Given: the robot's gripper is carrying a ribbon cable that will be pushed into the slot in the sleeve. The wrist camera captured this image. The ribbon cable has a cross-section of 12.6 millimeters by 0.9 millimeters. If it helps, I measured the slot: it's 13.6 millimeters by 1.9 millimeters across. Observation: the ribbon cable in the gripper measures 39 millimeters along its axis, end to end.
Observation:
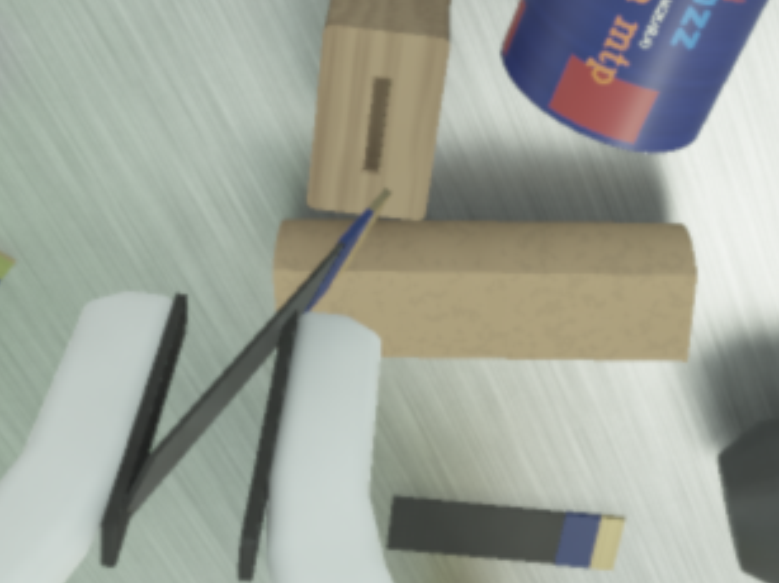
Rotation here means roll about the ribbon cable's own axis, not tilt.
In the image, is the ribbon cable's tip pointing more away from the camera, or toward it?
away
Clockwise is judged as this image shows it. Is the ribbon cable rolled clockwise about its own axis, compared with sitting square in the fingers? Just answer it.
yes
